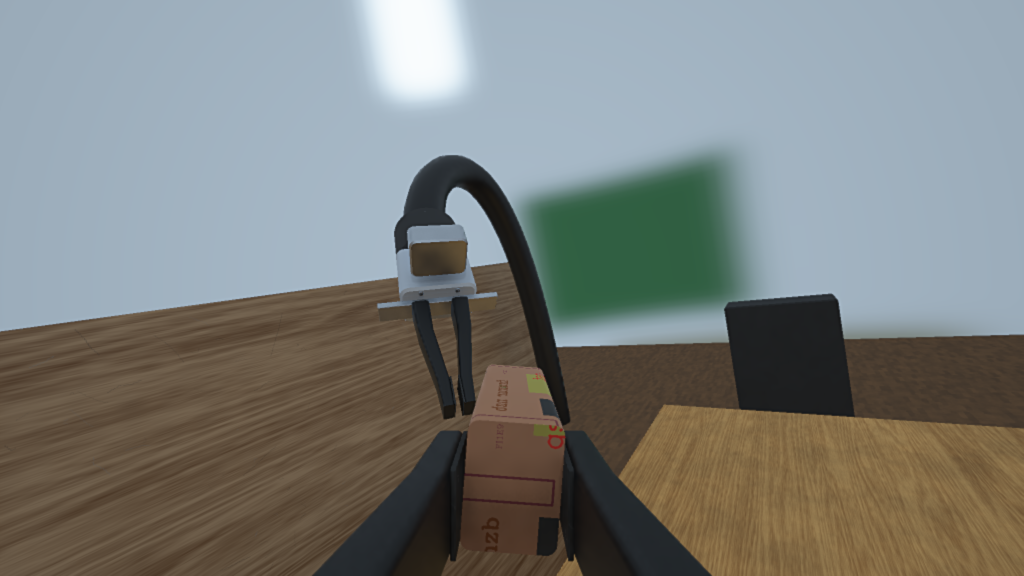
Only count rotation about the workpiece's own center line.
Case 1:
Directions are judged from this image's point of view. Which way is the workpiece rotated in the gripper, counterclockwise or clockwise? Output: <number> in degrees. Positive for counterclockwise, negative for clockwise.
-4.1

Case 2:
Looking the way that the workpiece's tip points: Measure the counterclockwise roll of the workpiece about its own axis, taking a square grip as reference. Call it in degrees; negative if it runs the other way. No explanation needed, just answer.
-4.1

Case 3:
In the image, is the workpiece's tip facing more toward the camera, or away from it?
Away

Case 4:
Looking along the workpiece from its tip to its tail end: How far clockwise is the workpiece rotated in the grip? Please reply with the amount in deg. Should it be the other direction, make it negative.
-4.1

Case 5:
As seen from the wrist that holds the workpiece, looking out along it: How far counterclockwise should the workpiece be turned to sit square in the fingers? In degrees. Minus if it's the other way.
4.1
